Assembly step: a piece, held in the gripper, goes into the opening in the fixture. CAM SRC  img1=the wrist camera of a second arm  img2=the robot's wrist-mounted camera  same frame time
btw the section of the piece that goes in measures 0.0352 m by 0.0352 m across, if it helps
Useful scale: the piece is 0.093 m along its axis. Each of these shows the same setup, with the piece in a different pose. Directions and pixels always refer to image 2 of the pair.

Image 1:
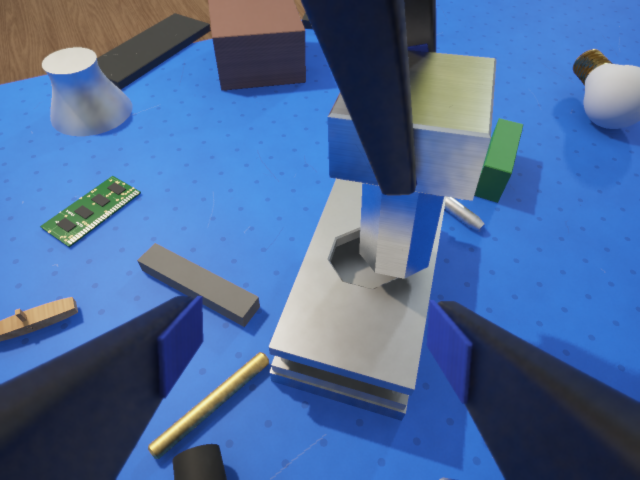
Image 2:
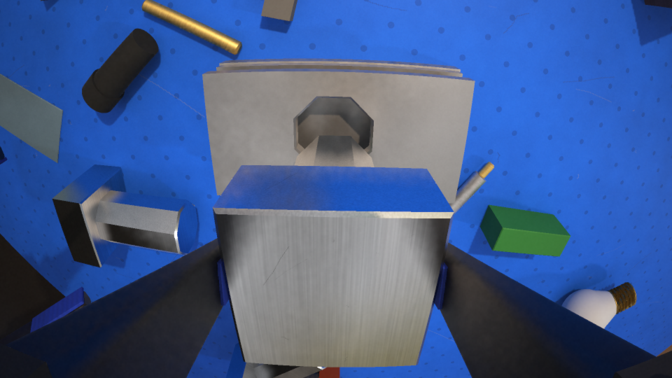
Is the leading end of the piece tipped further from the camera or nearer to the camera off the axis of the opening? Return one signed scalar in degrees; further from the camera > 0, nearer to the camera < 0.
4
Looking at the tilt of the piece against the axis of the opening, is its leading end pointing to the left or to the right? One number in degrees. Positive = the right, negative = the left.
-2
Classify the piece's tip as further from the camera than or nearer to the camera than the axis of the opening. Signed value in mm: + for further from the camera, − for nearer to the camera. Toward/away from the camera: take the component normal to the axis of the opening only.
14.4
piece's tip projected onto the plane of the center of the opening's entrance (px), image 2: x=334, y=162
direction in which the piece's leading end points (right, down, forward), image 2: [0.00, -0.41, 0.91]

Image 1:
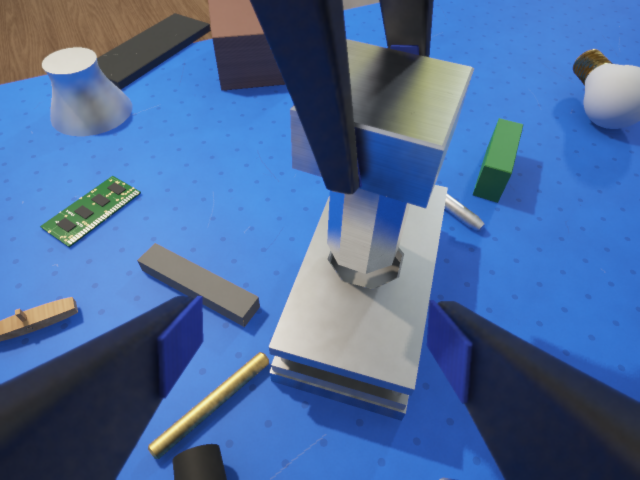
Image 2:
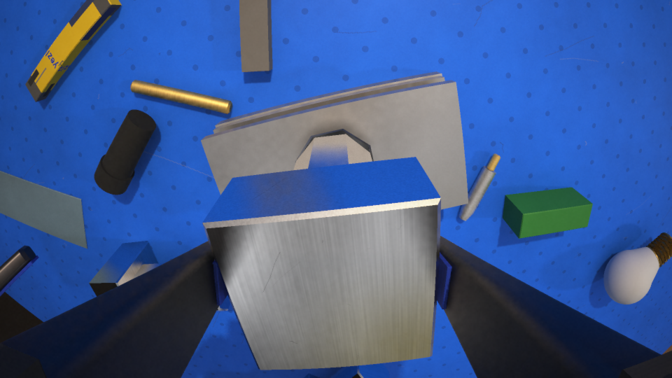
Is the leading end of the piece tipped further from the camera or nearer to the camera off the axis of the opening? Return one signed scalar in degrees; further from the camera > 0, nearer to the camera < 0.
0
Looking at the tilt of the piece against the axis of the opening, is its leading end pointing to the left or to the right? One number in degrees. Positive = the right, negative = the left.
0
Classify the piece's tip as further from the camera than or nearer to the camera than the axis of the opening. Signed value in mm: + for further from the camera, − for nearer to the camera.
-2.4
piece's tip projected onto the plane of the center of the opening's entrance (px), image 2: x=334, y=163
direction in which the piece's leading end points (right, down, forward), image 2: [0.00, -0.41, 0.91]

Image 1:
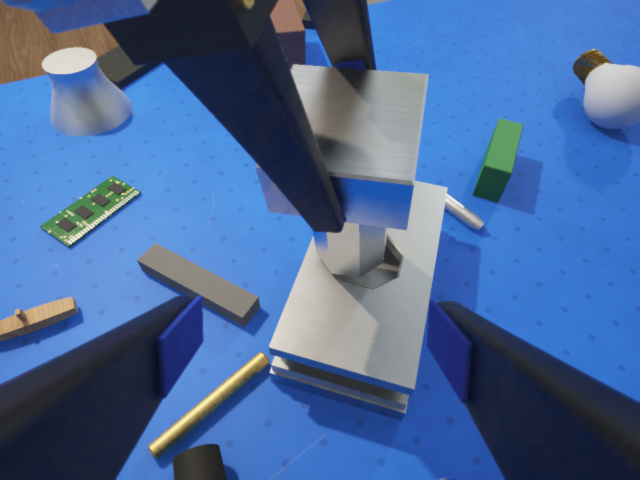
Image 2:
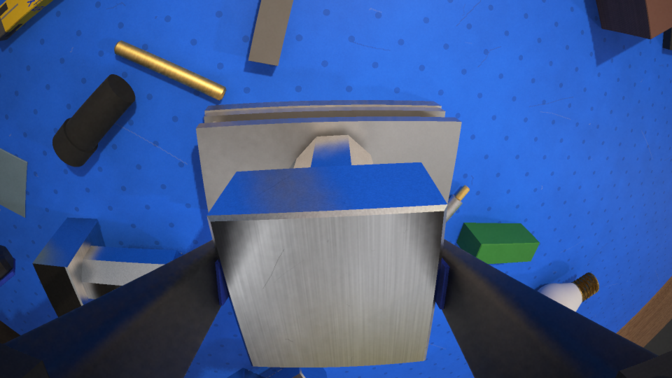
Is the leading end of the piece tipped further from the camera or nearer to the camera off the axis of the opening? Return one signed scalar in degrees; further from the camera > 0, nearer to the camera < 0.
6
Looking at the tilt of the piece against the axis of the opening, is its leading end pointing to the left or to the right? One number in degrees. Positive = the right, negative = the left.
8
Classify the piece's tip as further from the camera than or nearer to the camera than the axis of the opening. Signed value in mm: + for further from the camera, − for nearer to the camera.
-7.9
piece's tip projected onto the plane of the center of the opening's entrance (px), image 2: x=333, y=166
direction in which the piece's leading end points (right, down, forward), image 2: [0.00, -0.41, 0.91]

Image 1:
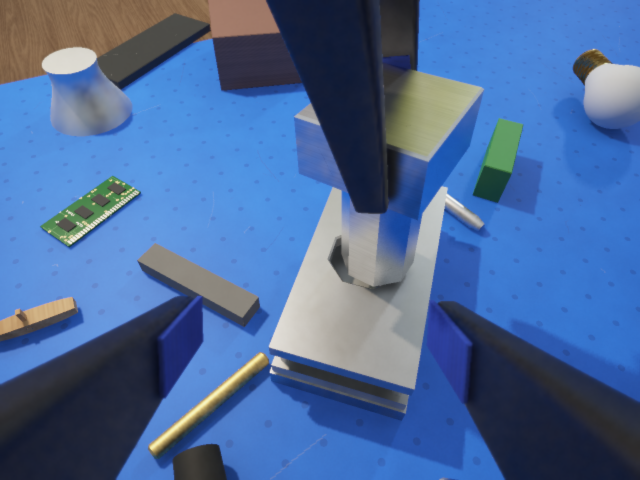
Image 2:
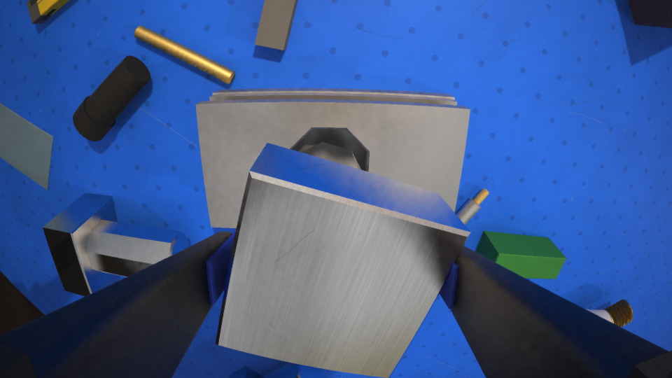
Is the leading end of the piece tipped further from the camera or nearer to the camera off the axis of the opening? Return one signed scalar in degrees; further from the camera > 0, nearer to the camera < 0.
4
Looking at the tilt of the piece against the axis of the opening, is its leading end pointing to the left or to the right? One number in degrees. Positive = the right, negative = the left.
-2
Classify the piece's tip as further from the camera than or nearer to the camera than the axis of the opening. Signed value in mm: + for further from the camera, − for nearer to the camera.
6.2
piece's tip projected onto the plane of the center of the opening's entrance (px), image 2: x=325, y=178
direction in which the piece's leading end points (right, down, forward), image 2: [-0.04, -0.35, 0.94]
